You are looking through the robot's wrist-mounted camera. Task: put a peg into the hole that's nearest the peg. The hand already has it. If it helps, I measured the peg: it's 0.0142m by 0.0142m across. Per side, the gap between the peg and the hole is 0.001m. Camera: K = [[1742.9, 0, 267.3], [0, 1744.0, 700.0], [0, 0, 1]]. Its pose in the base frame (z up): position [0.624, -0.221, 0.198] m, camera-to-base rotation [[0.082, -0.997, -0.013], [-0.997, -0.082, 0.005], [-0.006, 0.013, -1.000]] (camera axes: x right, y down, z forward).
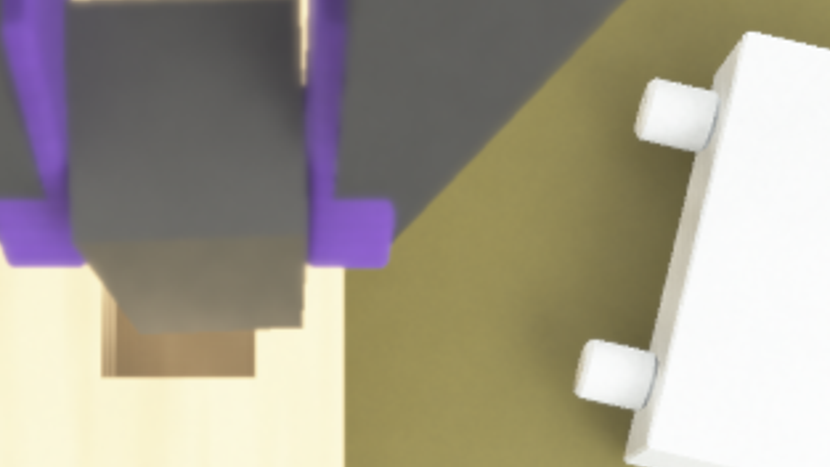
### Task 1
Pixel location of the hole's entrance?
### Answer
(178, 300)

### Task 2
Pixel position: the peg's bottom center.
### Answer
(218, 248)

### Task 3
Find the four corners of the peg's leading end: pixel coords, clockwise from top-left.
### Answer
(133, 166), (298, 160), (303, 328), (139, 334)

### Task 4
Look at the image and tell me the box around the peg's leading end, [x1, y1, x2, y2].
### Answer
[133, 160, 303, 334]

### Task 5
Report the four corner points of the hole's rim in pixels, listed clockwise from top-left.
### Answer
(100, 222), (256, 222), (256, 378), (100, 378)

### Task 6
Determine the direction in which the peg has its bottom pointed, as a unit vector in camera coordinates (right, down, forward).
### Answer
[0.01, -0.09, 1.00]

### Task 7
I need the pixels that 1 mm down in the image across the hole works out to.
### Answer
9.6

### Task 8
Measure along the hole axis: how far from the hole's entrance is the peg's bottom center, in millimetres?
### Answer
Can't tell exactly from nearly end-on: roughly 26 to 46 mm. A side view would settle it.

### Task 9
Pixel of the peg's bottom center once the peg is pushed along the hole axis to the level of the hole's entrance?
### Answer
(228, 321)

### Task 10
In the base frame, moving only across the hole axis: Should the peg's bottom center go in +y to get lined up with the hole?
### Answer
Yes

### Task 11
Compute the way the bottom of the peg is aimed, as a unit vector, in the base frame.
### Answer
[0.08, 0.00, -1.00]

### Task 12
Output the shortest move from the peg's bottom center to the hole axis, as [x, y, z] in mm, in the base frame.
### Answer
[1.8, 5.4, 0.0]

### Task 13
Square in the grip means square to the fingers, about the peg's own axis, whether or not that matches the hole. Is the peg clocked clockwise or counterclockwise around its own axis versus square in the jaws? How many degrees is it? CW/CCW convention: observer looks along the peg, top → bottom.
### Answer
2° counterclockwise

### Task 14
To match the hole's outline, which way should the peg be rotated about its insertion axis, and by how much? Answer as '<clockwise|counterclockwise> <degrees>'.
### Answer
clockwise 2

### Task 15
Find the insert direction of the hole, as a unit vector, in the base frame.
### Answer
[0.00, 0.00, -1.00]

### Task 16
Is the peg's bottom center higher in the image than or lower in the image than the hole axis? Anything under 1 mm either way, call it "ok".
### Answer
Lower

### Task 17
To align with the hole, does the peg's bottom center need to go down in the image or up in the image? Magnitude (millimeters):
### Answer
2.2 mm up

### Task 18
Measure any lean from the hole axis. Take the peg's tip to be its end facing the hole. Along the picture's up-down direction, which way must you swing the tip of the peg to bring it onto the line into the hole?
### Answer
Downward

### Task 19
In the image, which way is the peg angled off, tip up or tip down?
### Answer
Tip up
